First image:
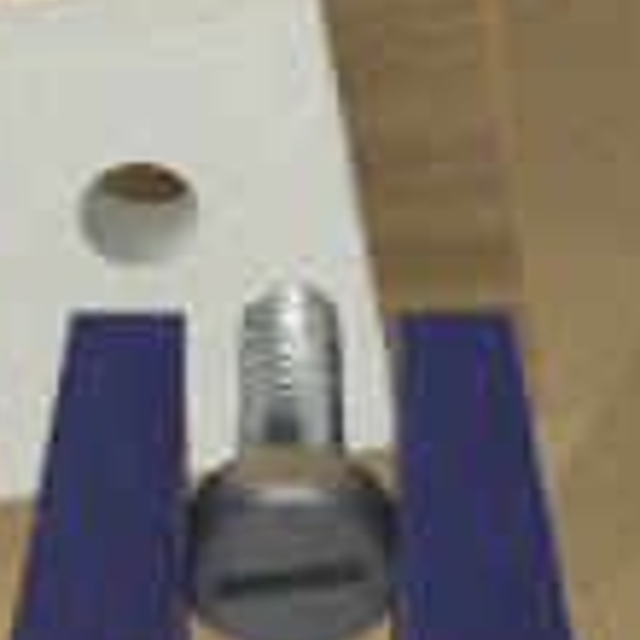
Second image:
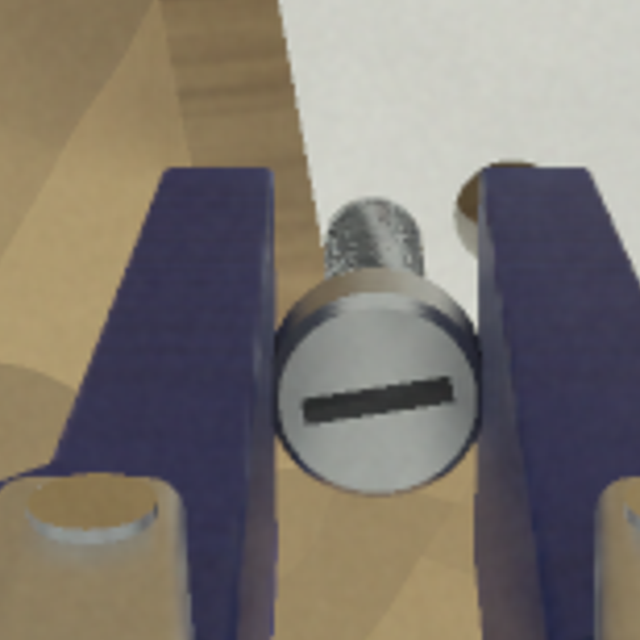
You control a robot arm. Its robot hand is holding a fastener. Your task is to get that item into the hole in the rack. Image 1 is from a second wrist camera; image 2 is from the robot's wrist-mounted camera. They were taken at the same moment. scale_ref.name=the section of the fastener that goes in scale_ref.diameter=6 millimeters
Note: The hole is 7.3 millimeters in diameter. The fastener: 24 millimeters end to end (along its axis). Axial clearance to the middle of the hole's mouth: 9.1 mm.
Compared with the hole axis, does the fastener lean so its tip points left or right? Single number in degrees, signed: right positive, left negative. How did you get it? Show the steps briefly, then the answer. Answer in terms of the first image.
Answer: Tip at (290, 323)
20 mm back along its center line: (290, 535)
If it were straight, that would be at (290, 535)
The difference has a component of 0.0 px left
At about 19.01 px/mm, that's 0.0 / 19.01 = 0.0 mm
Its back end leans asin(0.0 / 20) = 0° that way
So: 0

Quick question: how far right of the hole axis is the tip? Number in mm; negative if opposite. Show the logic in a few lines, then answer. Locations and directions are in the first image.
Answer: Tip at (290, 323), hole at (140, 216)
Gap along the axis ≈ 9.1 mm
Pushed straight in, it lands at (290, 238)
Its miss has a component of 151.2 px right
Scale that way ≈ 16.92 px/mm
Offset = 151.2 / 16.92 = 8.9 mm
So: 8.9

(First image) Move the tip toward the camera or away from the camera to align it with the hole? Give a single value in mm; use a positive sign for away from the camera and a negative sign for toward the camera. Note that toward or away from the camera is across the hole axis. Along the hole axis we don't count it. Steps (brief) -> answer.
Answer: The first image: tip at (290, 323), hole at (140, 216)
The second image: tip at (373, 241), hole at (511, 215)
Let g be the gap along the axis, d the offset away from the first image's camera, and s the offset to the right in the first image
s ≈ 8.9 mm
In the first image it looks 5.6 mm out along the axis: 0.53 g + 0.85 d - 0.03 s = 5.6
In the second image it looks 0.1 mm out along the axis: 0.34 g - 0.92 d - 0.21 s = 0.1
Solving: g = 9.1 mm, d = 1.2 mm
So: -1.2

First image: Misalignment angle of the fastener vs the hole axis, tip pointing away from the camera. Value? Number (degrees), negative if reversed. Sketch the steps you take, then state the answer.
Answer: Tip at (290, 323)
20 mm back along its center line: (290, 535)
If it were straight, that would be at (290, 535)
The difference has a component of 0.0 px away from the camera
At about 15.19 px/mm, that's 0.0 / 15.19 = 0.0 mm
Its back end leans asin(0.0 / 20) = 0° that way
So: 0
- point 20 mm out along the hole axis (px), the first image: (127, 411)
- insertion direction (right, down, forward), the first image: [0.00, -0.56, 0.83]
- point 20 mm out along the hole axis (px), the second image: (532, 333)
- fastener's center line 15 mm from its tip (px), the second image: (375, 335)
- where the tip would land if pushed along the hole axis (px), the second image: (372, 191)
